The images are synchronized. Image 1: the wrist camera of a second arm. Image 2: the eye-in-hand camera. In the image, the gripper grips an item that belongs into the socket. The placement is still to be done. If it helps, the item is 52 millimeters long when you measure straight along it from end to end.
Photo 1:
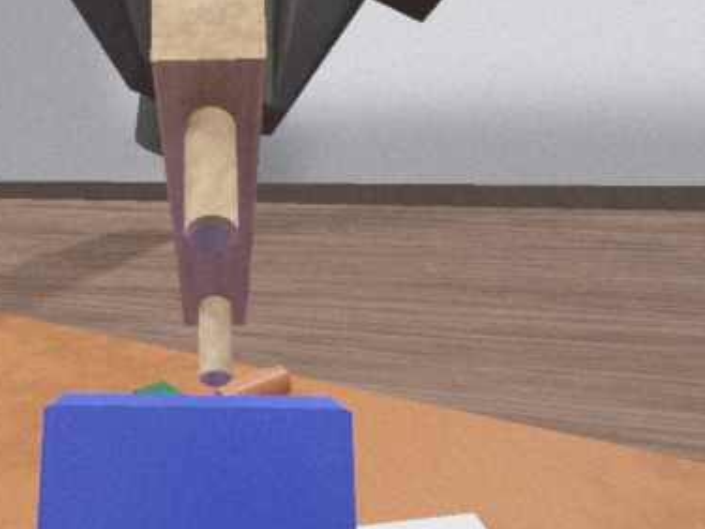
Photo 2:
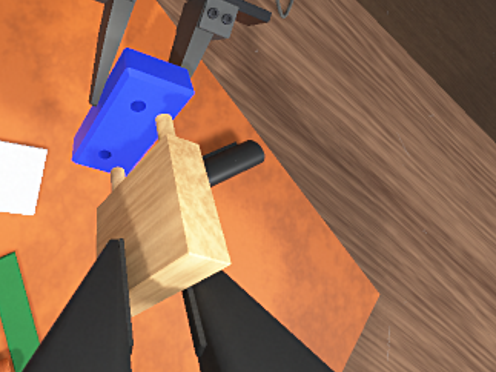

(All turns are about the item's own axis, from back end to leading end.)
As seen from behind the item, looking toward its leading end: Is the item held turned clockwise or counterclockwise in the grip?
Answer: Clockwise

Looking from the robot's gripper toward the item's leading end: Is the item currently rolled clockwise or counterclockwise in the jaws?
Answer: Clockwise

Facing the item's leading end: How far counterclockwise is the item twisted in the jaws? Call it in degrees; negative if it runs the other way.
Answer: 24

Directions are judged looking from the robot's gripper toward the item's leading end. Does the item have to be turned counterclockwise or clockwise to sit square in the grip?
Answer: Counterclockwise
